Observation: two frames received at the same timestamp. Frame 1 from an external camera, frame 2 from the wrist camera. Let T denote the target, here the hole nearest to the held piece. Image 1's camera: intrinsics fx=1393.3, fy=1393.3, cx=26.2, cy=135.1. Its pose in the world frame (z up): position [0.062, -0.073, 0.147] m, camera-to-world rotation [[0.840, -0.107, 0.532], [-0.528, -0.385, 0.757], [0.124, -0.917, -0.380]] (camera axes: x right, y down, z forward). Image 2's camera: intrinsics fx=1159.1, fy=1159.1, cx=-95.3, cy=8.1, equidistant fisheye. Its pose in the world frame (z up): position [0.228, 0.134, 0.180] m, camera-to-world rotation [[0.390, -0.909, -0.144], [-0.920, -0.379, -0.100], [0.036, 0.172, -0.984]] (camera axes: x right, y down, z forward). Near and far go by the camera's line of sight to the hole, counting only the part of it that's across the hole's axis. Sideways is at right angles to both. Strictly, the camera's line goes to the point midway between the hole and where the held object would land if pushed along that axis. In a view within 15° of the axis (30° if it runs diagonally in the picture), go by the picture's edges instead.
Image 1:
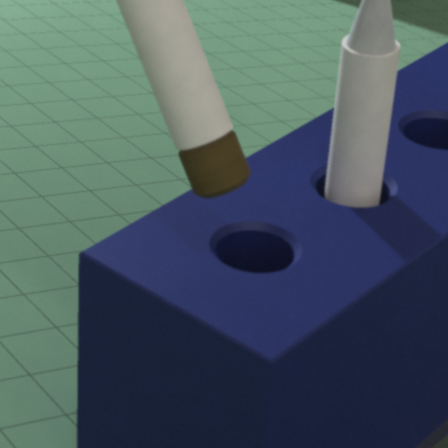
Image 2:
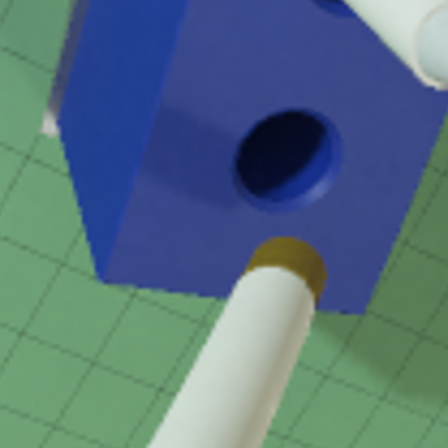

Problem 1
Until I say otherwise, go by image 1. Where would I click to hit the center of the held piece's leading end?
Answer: [224, 188]
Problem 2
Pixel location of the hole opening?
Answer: [255, 246]
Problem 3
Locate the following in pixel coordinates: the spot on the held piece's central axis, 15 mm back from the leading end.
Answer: [188, 98]
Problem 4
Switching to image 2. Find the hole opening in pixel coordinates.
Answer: [287, 161]
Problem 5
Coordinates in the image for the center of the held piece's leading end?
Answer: [289, 268]
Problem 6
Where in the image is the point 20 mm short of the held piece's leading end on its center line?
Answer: [248, 358]
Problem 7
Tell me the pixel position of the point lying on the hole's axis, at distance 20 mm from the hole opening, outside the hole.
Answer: [340, 246]
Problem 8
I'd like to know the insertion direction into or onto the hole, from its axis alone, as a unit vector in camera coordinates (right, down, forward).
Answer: [0.00, -0.35, 0.94]
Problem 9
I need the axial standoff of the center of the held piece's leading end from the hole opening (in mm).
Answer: 14
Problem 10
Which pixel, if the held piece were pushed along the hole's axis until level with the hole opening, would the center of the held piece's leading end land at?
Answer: [258, 210]
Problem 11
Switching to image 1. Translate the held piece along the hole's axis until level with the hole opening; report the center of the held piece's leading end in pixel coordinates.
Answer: [219, 260]
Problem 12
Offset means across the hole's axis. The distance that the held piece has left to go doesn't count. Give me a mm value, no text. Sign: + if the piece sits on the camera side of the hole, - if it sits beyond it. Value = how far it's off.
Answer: 5
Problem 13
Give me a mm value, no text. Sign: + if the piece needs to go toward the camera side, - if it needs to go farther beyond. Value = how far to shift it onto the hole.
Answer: -5
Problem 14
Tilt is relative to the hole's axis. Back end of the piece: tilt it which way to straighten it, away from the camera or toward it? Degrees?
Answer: Toward the camera, 16°
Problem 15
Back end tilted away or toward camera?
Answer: away
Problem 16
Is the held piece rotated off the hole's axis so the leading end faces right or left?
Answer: right
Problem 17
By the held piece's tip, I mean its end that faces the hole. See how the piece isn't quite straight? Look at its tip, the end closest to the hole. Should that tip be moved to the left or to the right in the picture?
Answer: Left
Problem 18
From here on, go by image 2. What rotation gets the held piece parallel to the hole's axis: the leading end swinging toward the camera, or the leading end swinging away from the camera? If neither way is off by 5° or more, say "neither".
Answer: toward
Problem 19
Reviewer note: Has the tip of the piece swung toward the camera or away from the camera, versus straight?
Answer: The tip has swung 19° away from the camera.
